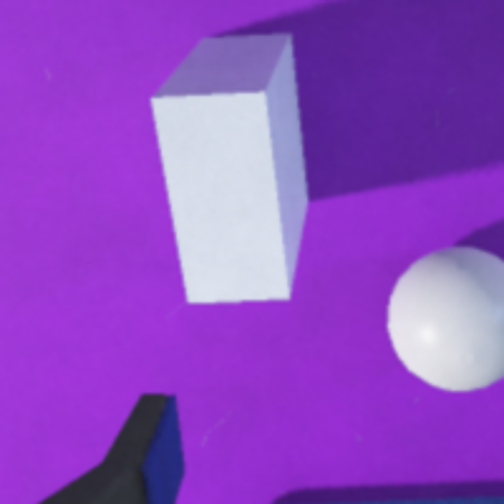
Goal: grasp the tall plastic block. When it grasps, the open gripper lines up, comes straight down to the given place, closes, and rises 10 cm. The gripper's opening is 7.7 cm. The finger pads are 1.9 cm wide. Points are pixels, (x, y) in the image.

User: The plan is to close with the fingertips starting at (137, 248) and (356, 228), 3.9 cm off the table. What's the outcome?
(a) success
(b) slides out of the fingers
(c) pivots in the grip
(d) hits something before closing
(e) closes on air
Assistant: a
